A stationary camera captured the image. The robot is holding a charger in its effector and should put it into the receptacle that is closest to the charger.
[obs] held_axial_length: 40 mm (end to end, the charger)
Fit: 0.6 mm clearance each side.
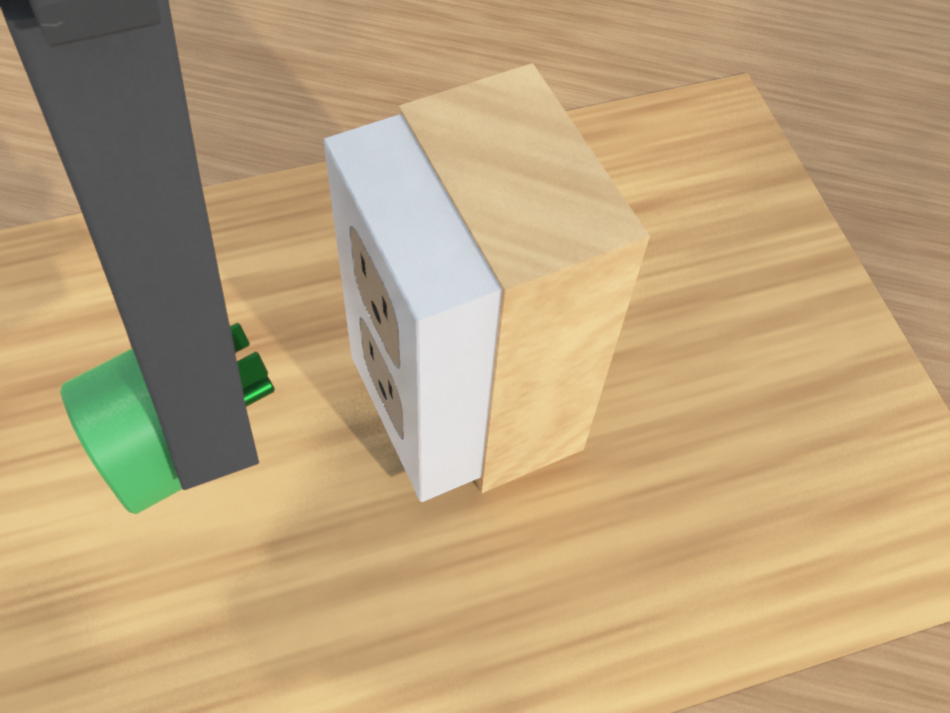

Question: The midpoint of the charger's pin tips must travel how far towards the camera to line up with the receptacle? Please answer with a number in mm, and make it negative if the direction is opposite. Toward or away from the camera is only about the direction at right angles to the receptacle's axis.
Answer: 1

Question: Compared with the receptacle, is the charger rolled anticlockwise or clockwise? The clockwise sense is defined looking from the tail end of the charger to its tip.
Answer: Anticlockwise

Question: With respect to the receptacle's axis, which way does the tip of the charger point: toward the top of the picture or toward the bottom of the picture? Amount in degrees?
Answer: 7.5° up

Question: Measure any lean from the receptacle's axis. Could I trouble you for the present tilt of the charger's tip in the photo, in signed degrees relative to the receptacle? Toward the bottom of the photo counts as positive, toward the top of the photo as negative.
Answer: -7.5°

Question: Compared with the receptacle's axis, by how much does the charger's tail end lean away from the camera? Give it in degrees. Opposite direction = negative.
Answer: 0.2
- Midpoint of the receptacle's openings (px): [375, 298]
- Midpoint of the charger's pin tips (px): [262, 364]
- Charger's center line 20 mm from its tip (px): [181, 406]
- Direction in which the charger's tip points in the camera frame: [0.85, -0.47, 0.23]
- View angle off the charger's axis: 87.3°
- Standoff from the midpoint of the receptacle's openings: 29 mm
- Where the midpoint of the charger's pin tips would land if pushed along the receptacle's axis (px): [382, 319]
